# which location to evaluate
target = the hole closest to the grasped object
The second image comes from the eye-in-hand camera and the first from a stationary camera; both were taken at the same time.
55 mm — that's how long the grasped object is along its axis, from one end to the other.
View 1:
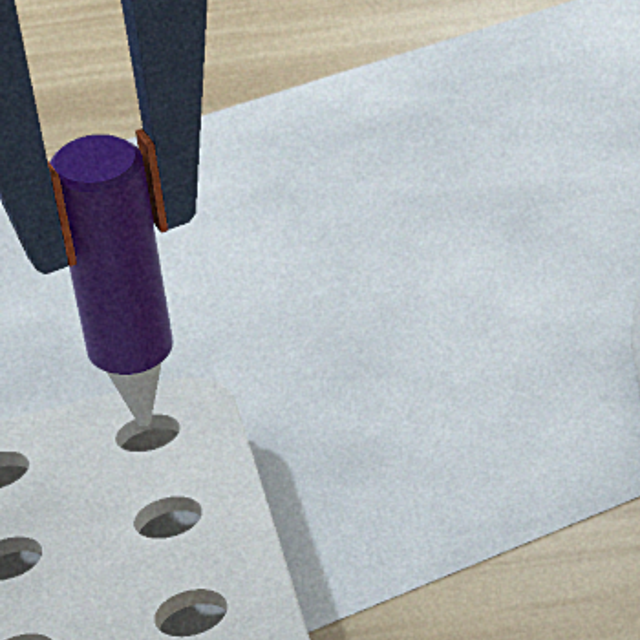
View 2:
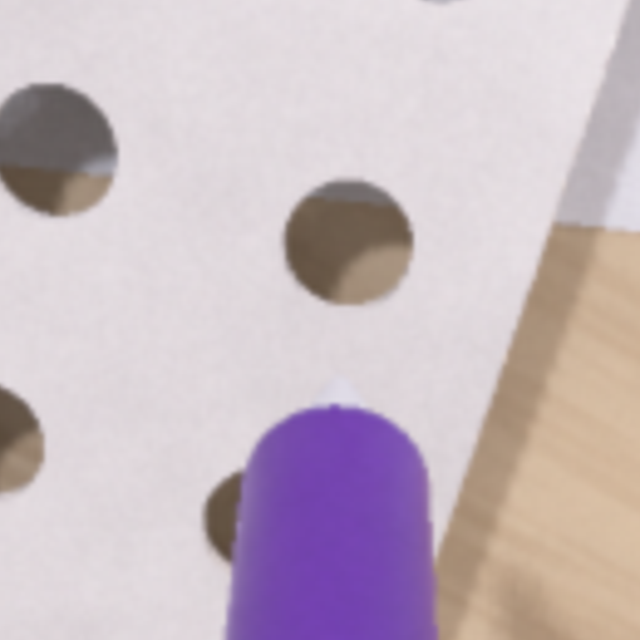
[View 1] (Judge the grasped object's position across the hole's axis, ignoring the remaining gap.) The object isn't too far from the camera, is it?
No, it isn't.

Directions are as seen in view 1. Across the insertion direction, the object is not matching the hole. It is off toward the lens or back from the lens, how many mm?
Toward the lens, 3.7 mm.

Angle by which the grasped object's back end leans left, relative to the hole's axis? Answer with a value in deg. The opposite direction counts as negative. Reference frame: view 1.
-3

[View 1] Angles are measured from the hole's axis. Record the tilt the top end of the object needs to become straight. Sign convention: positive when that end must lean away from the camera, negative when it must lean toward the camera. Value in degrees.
11°

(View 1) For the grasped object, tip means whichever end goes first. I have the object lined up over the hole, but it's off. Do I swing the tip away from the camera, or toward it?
Toward the camera.

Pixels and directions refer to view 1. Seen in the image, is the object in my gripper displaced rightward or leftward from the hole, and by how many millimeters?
Rightward, 0.7 mm

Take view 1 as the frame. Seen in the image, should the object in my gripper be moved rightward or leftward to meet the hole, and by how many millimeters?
Leftward, 0.7 mm
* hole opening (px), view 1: (190, 612)
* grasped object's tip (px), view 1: (144, 422)
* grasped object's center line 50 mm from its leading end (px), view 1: (100, 185)
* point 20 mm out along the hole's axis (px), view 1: (167, 525)
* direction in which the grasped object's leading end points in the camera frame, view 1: [-0.02, 0.71, 0.70]
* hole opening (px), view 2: (348, 246)
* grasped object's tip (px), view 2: (339, 388)
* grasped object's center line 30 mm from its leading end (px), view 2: (333, 578)
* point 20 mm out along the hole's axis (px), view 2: (346, 284)
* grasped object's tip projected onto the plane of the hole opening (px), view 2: (344, 283)
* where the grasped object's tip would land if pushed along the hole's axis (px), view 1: (198, 623)

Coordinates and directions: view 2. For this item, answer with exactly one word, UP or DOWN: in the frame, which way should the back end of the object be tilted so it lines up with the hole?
UP

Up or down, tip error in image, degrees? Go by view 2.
Up 12°
